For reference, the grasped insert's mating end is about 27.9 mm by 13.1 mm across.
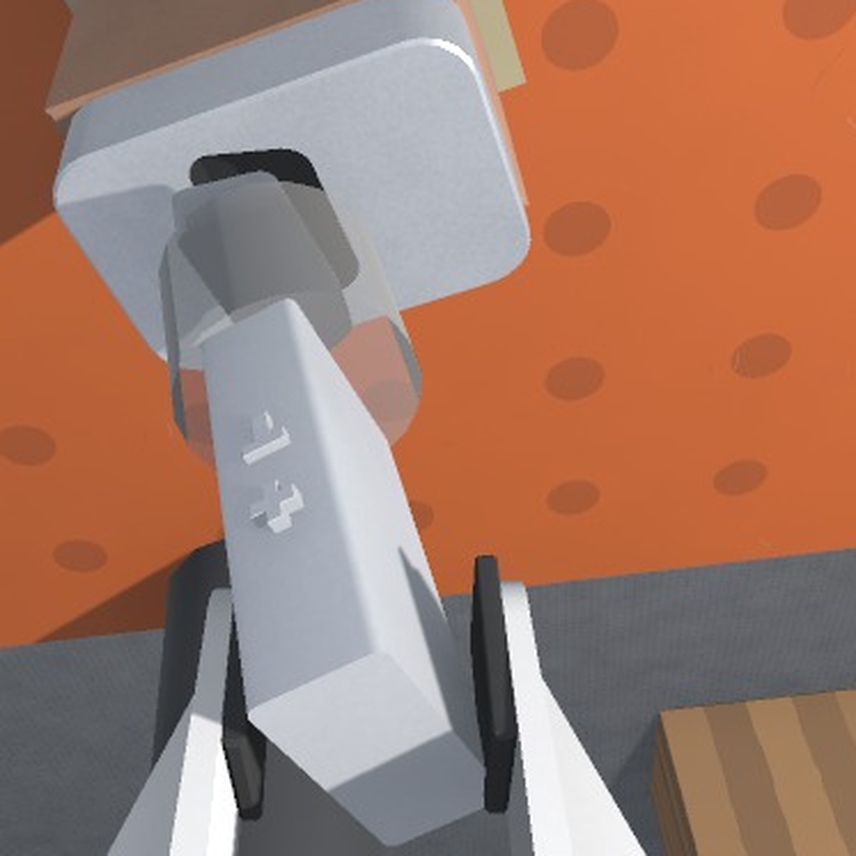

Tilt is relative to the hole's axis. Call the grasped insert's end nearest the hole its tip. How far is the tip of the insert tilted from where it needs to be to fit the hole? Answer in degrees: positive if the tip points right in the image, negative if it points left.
-8.3°
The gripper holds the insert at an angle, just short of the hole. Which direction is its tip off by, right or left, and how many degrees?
Left, 8.3 degrees
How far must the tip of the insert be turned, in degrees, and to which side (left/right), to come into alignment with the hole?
8.3 degrees, right
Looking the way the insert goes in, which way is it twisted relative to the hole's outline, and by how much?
Counterclockwise, 4.2°
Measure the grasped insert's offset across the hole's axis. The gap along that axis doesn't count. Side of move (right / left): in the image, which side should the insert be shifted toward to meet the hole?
Right
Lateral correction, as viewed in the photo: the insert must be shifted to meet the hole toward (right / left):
Right
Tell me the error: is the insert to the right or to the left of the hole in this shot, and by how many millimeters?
To the left, 3 millimeters
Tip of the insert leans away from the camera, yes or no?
Yes
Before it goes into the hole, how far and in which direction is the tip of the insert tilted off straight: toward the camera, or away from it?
4.3° away from the camera
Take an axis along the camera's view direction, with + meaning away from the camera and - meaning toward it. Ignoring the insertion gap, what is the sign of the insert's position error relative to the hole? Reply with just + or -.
-
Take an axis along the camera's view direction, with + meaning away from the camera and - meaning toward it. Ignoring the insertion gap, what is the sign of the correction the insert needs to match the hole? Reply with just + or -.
+
